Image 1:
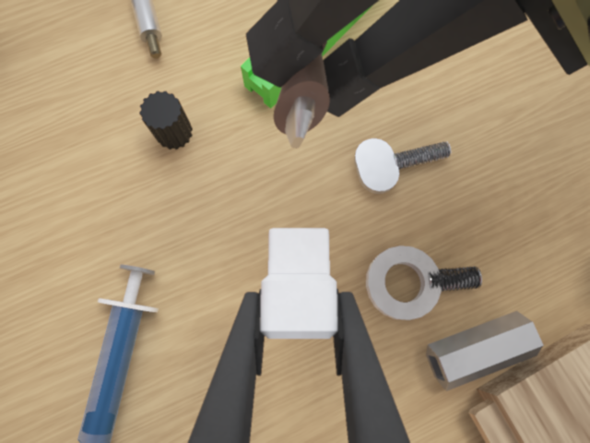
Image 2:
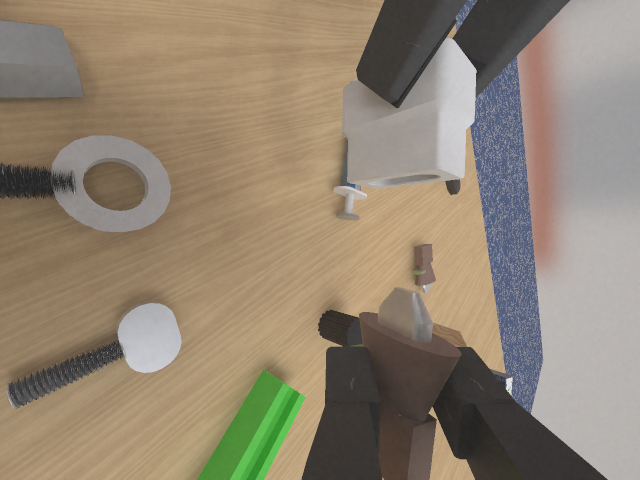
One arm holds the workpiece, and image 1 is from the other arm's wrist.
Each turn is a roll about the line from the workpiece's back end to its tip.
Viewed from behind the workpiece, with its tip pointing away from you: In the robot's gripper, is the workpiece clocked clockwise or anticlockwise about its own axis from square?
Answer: Clockwise
